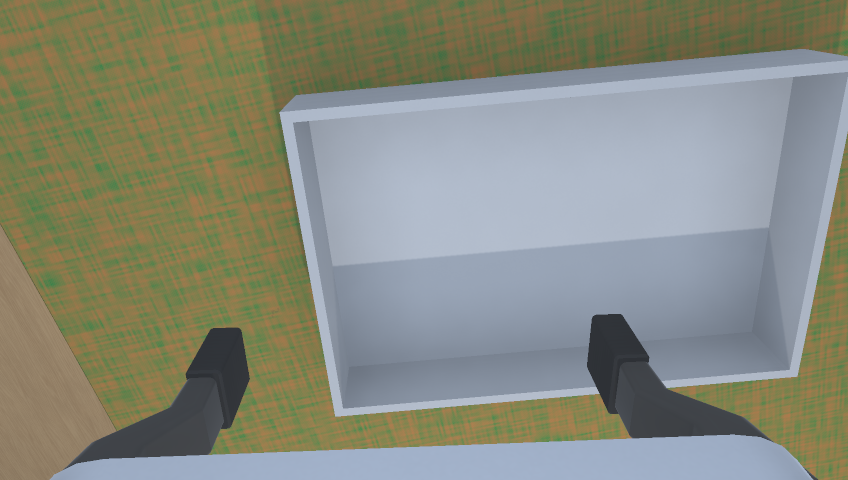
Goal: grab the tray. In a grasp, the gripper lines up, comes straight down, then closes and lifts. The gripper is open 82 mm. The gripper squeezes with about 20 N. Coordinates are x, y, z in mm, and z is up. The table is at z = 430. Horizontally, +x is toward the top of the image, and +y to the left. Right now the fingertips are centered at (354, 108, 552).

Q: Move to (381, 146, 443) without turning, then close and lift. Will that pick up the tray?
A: Yes

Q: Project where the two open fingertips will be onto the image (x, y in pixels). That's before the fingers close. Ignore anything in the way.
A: (209, 133) and (421, 126)

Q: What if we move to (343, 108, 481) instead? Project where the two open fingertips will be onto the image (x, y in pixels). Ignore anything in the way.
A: (299, 262) and (528, 254)

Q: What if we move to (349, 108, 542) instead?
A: (260, 348) and (578, 337)

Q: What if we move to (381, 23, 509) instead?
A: (566, 184) and (845, 175)

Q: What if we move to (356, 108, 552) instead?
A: (245, 347) and (589, 334)

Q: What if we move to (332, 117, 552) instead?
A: (219, 426) and (543, 413)

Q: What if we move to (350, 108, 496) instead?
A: (290, 265) and (539, 256)

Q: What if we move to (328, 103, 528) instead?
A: (293, 379) and (572, 369)

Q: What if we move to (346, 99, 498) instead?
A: (319, 277) and (568, 268)
